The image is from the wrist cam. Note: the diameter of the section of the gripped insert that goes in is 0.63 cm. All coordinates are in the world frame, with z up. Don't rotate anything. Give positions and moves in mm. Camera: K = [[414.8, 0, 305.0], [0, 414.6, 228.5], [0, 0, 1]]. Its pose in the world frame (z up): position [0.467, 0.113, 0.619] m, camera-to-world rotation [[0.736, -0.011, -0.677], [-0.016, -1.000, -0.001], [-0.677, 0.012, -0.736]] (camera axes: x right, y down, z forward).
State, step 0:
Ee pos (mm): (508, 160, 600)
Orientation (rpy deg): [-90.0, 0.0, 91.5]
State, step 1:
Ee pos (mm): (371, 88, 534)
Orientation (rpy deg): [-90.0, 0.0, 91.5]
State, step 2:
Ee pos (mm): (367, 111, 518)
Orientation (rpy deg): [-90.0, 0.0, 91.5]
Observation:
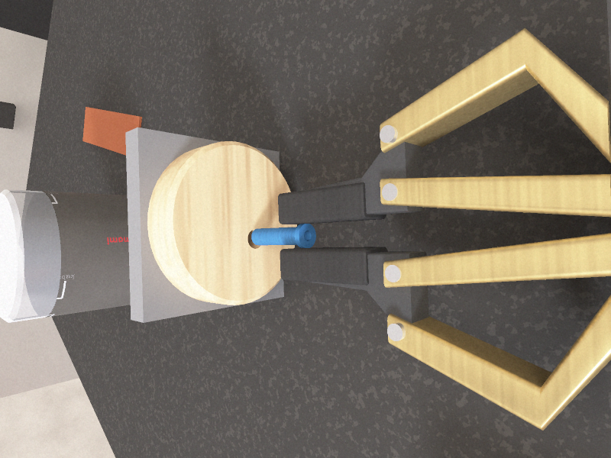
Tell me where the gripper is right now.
(367, 111, 518)
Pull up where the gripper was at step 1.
(371, 88, 534)
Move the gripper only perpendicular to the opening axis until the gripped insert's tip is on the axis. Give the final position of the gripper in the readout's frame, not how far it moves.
(367, 110, 518)
